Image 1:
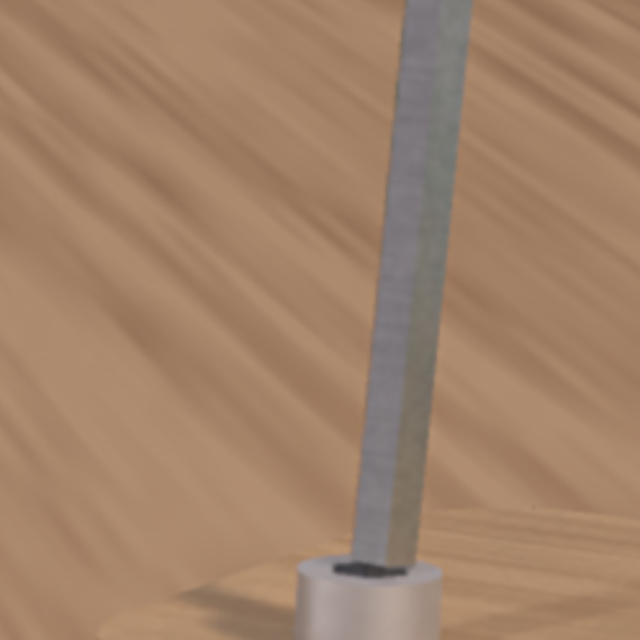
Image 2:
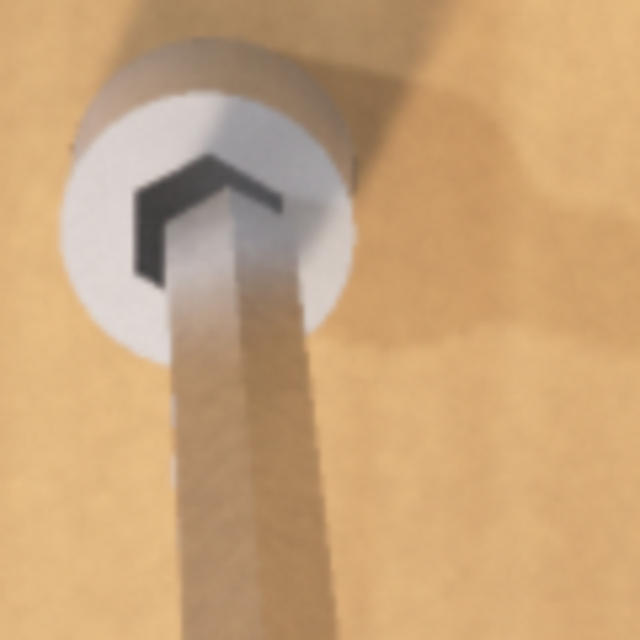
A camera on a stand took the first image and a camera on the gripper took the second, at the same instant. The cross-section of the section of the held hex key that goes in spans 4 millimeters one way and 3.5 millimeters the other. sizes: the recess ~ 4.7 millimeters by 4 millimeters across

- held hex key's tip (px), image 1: (382, 564)
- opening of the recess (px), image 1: (369, 569)
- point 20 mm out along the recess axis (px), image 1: (383, 208)
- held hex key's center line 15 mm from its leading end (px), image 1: (409, 293)
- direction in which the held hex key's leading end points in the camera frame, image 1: [-0.08, 0.98, 0.17]
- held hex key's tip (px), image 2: (229, 253)
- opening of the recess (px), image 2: (207, 234)
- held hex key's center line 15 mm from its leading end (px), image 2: (247, 487)
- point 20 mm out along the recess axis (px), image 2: (175, 527)
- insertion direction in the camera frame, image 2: [0.00, -0.45, 0.89]
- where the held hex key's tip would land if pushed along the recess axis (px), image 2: (229, 250)
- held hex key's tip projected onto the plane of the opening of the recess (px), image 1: (382, 569)
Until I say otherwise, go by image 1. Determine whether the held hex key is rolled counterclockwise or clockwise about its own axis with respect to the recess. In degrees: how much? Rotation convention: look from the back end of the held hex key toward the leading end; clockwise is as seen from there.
counterclockwise, 1.4°
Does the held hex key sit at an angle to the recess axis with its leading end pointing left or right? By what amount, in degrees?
left, 3.4°
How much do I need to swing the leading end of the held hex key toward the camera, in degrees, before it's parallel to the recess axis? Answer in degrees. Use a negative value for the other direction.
-2.2
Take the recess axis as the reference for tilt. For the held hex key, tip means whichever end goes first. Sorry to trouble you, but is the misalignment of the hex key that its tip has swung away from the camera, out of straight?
No
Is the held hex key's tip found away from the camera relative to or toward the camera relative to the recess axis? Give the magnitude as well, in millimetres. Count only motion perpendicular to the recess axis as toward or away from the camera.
away, 0.3 mm
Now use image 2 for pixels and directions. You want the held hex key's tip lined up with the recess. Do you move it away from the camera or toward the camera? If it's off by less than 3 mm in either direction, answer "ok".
ok
